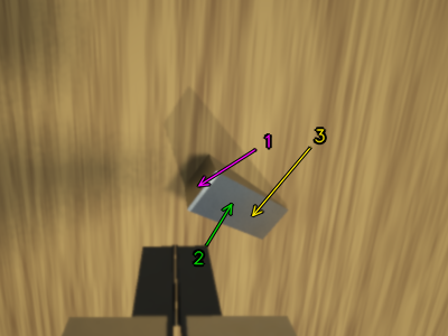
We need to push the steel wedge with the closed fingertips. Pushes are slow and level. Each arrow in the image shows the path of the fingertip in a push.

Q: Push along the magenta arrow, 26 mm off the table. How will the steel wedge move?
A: It slides, and turns counterclockwise by about 35° (seen from above).
